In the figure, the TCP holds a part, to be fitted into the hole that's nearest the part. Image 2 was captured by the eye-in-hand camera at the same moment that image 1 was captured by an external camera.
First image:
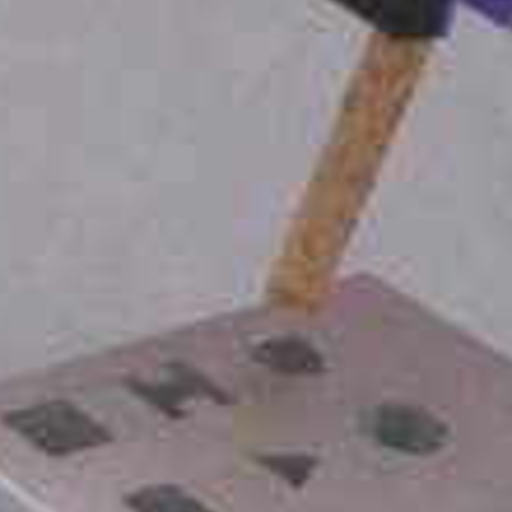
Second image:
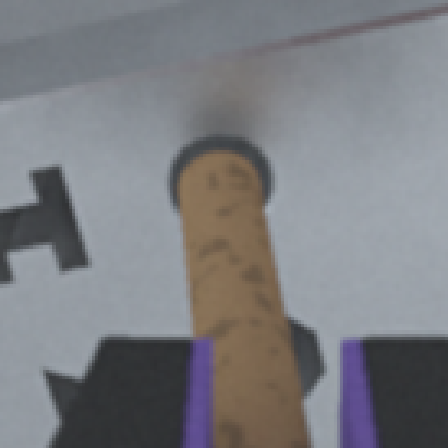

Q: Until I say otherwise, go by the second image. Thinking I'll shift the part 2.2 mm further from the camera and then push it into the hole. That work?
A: No. Swing the part's rear end 5.4° to the left and 5.6° nearer to the camera, pivoting on its tip. Then make that move, and guide it straight in.
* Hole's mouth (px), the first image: (290, 354)
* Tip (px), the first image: (291, 301)
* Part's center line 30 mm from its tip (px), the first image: (393, 60)
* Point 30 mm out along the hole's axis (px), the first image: (355, 105)
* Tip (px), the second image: (218, 186)
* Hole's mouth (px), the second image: (220, 185)
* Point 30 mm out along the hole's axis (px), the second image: (212, 362)
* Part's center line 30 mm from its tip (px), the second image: (253, 416)
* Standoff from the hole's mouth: 5.5 mm
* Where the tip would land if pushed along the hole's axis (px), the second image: (220, 160)
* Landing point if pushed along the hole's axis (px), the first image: (279, 344)
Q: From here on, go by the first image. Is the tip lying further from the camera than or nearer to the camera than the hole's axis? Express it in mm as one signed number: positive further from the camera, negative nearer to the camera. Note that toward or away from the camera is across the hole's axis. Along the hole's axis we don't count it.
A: +1.7
